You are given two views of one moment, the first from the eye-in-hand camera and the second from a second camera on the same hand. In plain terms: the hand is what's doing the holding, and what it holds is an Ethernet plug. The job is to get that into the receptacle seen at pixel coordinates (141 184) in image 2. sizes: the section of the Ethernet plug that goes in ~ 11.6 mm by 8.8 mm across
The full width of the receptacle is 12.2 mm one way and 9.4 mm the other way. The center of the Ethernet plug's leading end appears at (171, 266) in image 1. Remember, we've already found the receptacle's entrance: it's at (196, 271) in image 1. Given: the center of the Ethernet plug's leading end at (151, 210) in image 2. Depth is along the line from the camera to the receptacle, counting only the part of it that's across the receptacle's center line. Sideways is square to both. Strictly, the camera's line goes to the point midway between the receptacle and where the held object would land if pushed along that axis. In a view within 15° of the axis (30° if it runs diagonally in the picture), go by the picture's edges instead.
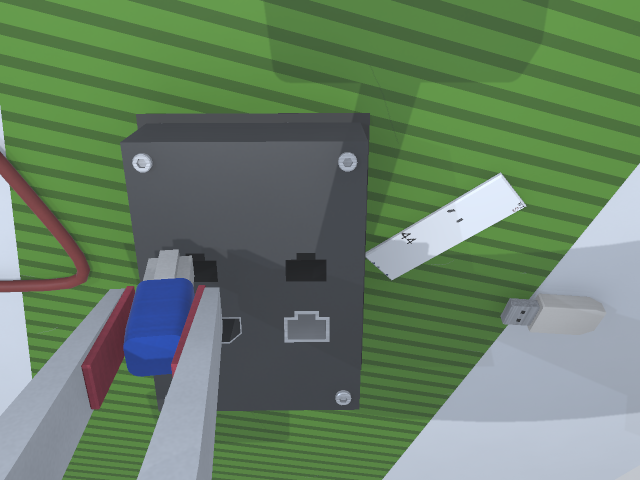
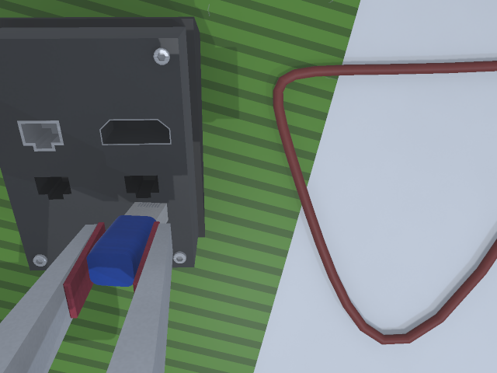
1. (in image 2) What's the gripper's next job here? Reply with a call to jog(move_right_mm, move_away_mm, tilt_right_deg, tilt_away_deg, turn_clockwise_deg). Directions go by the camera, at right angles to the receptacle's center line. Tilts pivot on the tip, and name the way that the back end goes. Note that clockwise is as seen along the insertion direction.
jog(-6.5, -3.7, 9, 2, 0)
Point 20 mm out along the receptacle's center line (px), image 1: (182, 304)
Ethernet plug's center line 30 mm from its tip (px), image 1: (160, 333)
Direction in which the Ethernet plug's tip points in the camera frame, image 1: [-0.14, -0.47, 0.87]
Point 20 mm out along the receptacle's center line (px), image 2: (130, 212)
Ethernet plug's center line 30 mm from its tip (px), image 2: (121, 254)
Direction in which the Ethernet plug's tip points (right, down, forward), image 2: [0.10, -0.38, 0.92]
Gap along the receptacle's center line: 9.2 mm
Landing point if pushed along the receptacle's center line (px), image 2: (155, 198)
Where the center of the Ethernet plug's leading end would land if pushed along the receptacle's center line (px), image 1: (179, 253)
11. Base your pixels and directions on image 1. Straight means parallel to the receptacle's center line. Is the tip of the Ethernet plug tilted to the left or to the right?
The tip is tilted to the left.
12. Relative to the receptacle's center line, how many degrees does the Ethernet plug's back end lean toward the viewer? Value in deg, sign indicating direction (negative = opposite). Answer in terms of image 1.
-1
